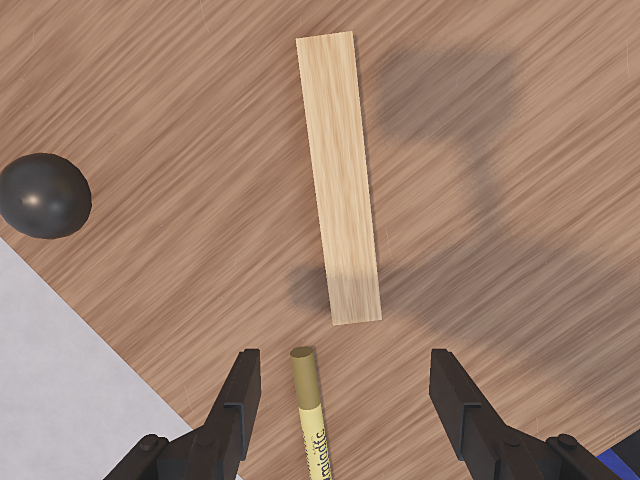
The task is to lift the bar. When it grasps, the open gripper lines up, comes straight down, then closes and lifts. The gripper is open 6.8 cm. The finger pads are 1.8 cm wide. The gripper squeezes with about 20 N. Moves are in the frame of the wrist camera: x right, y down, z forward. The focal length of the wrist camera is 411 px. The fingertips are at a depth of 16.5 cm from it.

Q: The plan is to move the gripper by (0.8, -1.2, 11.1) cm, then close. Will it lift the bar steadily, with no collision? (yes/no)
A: yes

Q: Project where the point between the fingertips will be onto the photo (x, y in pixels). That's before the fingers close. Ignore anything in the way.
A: (347, 301)

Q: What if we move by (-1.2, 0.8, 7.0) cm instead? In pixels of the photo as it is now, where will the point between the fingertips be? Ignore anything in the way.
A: (317, 346)
